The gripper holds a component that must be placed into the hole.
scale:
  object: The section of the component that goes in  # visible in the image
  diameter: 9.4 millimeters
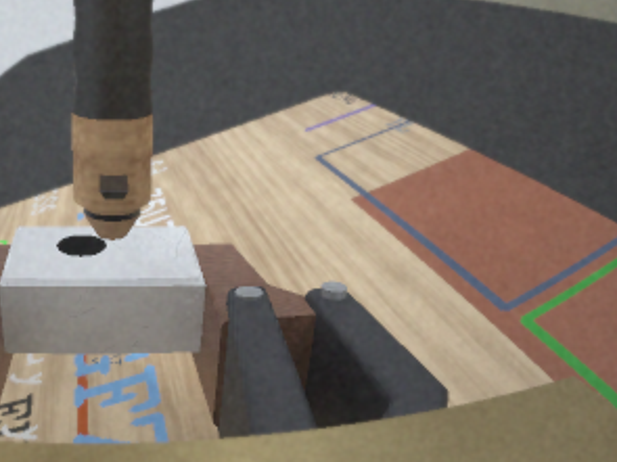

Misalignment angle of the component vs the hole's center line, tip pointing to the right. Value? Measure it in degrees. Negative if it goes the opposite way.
0

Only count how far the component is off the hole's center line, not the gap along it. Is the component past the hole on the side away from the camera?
No

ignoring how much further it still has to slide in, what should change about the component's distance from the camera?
make it farther

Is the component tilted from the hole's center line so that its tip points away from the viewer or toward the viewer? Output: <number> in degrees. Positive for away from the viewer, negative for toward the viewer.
-1

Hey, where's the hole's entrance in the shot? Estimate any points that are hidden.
(81, 245)

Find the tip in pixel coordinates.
(112, 233)

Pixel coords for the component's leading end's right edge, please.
(126, 233)

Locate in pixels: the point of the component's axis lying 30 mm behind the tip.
(113, 50)

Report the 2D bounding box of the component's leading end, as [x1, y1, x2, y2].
[97, 227, 126, 239]

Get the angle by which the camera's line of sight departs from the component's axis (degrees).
66°

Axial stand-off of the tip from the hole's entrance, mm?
11.5 mm

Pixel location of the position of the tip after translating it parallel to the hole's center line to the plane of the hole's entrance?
(111, 293)

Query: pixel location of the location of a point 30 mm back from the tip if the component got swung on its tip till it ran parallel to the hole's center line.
(112, 50)
